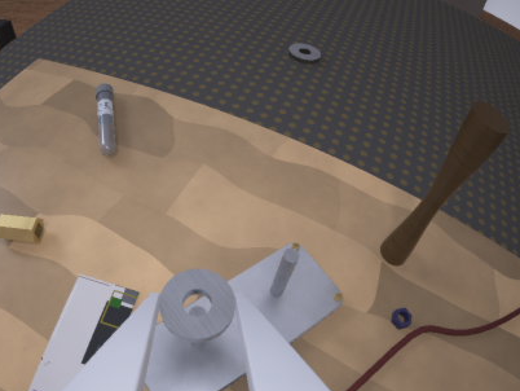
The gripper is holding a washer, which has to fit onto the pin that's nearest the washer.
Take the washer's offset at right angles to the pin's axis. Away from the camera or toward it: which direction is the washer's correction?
Toward the camera.
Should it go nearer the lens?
Yes
